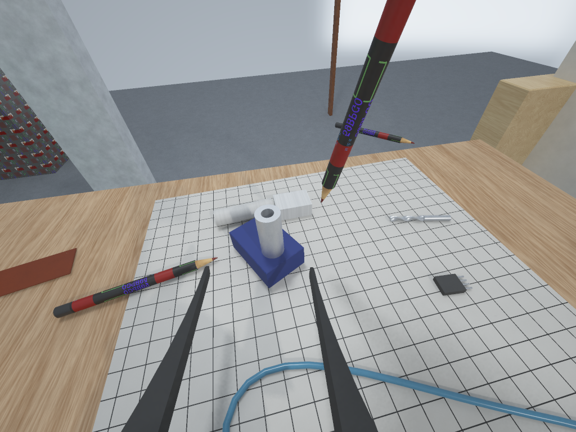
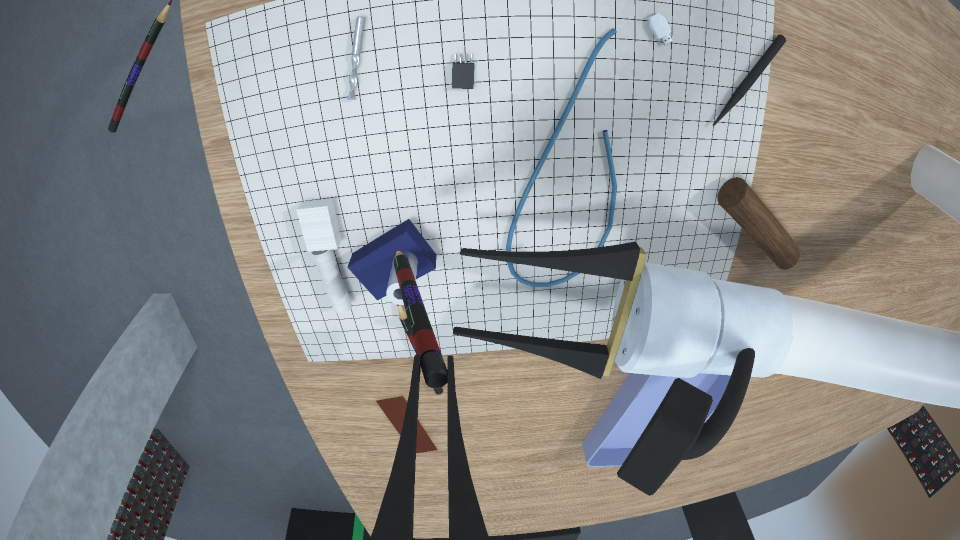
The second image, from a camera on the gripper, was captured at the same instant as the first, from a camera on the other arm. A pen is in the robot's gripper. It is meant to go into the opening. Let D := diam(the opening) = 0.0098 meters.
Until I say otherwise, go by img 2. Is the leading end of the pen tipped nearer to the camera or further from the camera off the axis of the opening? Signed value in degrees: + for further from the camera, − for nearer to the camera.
12
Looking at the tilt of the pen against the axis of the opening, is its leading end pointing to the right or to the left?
left
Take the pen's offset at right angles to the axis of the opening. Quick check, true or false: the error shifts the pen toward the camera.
True
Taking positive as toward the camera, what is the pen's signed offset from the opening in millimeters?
+38.9 mm
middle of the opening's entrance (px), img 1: (267, 213)
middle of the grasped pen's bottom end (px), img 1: (321, 201)
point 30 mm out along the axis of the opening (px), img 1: (262, 179)
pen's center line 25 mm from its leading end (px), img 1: (331, 177)
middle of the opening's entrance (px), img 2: (400, 294)
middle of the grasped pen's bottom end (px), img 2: (397, 249)
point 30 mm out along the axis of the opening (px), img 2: (395, 322)
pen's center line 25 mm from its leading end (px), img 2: (402, 265)
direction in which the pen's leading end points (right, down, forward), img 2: [-0.28, -0.41, 0.87]
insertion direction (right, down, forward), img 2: [-0.06, -0.55, 0.83]
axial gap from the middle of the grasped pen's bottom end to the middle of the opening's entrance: 6.3 mm
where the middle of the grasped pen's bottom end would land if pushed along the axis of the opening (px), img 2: (398, 245)
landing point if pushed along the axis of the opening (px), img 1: (321, 208)
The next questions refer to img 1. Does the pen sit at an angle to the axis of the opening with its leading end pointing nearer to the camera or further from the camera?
further
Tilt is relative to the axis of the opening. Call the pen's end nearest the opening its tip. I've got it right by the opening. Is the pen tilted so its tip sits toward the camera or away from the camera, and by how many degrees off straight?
Tip away from the camera, 12°
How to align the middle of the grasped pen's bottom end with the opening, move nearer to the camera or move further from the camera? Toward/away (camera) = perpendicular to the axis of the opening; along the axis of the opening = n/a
nearer
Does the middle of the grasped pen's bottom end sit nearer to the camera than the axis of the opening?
no
